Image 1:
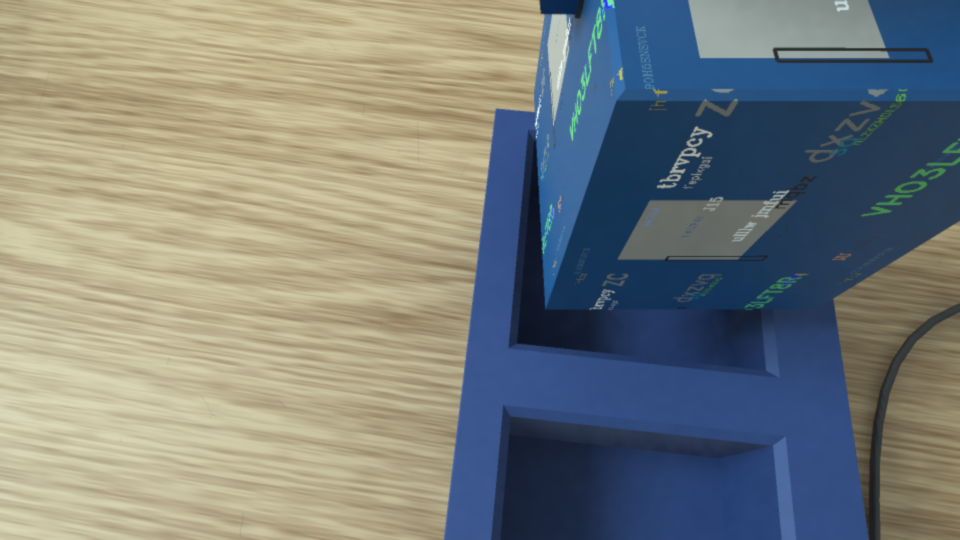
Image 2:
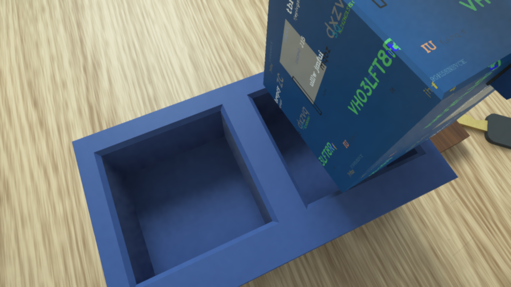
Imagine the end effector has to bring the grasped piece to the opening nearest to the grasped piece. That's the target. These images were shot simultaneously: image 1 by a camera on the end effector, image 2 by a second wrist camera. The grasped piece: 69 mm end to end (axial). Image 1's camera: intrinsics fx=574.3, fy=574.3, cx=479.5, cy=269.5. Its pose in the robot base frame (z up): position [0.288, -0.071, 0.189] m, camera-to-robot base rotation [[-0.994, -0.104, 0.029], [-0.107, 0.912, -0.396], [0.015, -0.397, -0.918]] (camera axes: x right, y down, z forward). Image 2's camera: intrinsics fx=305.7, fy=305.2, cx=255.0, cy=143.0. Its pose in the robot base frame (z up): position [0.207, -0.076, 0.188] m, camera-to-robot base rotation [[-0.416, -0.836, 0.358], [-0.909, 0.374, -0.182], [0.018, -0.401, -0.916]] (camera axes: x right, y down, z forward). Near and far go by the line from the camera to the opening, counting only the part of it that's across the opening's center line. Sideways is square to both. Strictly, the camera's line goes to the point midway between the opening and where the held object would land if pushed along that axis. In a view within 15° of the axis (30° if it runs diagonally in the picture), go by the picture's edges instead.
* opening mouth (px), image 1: (642,242)
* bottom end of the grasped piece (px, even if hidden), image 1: (662,193)
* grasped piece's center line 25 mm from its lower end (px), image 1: (700,127)
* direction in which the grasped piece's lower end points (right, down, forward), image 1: [-0.01, 0.40, 0.92]
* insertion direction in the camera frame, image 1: [-0.01, 0.40, 0.92]
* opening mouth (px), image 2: (333,123)
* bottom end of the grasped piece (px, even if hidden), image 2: (353,105)
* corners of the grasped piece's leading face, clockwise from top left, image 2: (265,86), (362,37), (446,125), (342,190)
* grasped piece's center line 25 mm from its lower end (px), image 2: (374,69)
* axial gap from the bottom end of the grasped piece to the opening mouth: 14.0 mm
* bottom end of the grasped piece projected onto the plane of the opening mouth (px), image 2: (344,120)
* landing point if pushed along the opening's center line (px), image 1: (645,221)
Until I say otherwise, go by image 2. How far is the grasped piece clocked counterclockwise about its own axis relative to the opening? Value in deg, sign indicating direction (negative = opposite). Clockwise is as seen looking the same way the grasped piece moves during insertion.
6
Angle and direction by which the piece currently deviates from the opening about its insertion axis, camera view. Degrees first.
6° counterclockwise
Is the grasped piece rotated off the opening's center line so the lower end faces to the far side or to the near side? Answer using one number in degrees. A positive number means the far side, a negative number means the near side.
0
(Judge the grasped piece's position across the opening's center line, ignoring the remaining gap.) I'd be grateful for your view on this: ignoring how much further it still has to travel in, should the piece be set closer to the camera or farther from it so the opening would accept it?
closer
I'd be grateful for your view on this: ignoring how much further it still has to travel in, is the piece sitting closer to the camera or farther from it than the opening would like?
farther
